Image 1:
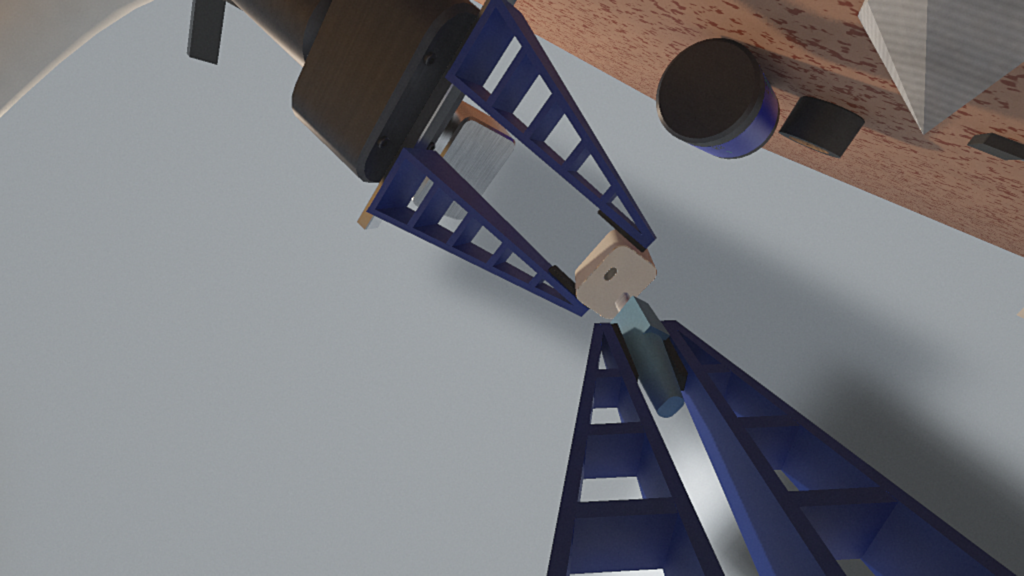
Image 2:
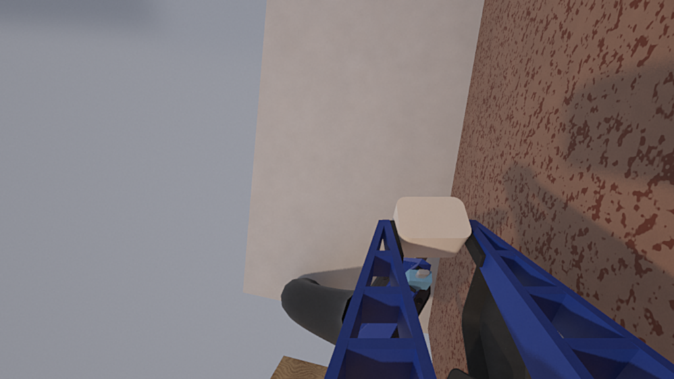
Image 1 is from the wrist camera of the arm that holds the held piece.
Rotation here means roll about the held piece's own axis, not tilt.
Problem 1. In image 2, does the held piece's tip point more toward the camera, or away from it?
toward

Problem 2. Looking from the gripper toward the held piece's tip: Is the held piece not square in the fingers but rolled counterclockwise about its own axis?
no

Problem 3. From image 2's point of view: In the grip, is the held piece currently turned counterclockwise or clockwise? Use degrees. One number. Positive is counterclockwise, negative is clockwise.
31
